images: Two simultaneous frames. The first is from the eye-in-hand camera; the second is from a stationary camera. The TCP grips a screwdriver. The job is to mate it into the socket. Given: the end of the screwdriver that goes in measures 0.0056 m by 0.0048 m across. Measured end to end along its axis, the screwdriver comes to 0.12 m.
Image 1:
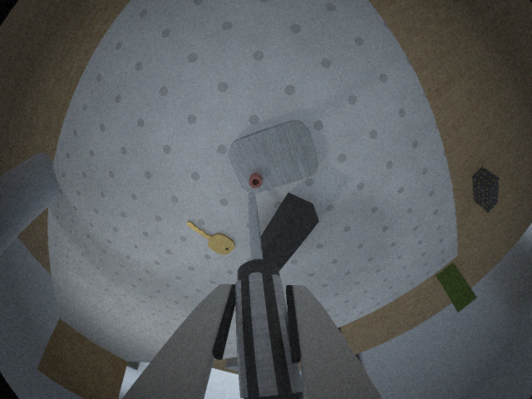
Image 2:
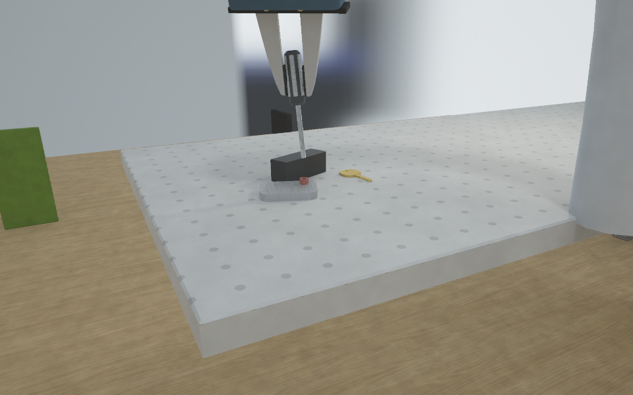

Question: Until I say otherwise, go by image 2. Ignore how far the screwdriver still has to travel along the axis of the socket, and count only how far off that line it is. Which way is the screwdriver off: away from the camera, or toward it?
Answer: toward
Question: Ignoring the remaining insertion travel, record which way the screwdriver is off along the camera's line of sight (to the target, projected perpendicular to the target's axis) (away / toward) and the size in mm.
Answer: Toward, 3.0 mm
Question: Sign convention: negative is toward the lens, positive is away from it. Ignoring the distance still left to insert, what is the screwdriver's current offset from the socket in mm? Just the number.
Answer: -3.0
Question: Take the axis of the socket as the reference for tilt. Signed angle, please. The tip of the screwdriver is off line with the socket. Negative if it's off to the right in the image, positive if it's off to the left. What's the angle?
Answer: -5°
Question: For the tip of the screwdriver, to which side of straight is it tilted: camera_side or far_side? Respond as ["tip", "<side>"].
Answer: ["tip", "camera_side"]
